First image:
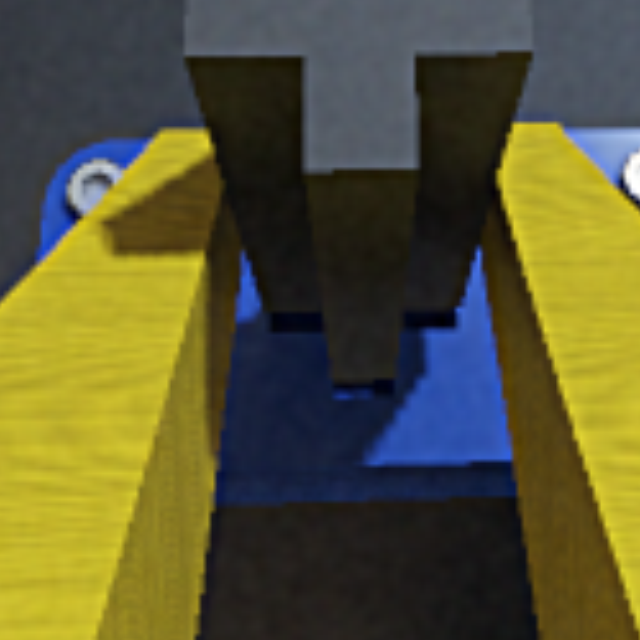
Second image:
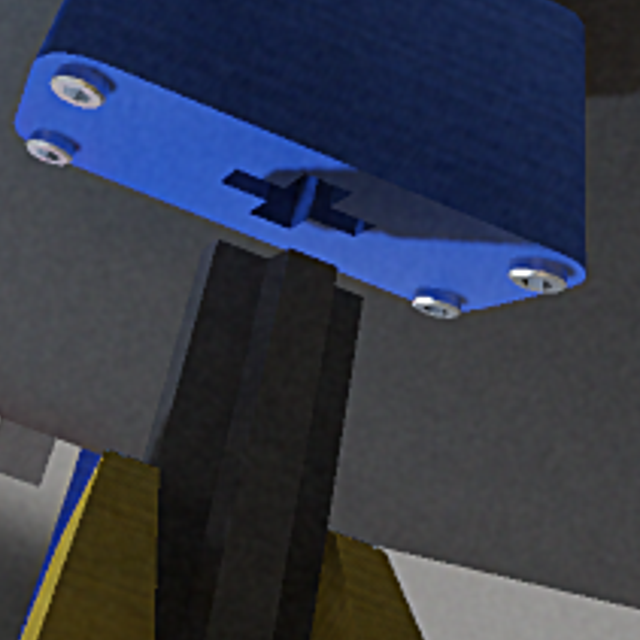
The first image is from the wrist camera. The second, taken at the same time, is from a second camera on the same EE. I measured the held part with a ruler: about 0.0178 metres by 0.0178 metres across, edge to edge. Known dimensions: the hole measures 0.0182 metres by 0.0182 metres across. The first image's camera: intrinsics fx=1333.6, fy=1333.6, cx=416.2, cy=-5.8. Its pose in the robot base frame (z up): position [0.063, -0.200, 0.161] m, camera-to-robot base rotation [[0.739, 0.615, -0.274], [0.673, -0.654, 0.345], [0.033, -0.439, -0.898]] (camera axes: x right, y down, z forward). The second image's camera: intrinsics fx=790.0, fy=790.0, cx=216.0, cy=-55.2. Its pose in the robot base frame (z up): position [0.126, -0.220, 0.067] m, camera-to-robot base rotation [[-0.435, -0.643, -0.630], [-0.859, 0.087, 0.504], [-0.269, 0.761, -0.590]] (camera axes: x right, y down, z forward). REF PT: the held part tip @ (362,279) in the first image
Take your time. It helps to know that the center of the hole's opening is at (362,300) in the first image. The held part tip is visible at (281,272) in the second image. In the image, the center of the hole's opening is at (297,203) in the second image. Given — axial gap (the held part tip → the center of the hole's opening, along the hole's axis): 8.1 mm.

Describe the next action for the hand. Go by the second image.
It's lined up and straight, so slide it straight in.
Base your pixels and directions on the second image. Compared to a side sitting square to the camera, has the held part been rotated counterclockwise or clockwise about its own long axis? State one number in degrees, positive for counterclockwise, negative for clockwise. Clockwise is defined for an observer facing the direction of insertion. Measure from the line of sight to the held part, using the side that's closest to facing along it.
-19
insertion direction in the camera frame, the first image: [-0.03, 0.44, 0.90]
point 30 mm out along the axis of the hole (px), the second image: (232,500)
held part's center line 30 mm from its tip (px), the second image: (208,606)
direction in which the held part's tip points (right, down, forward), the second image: [0.27, -0.76, 0.59]
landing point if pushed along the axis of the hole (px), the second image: (296,203)
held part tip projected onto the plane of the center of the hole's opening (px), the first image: (362,300)
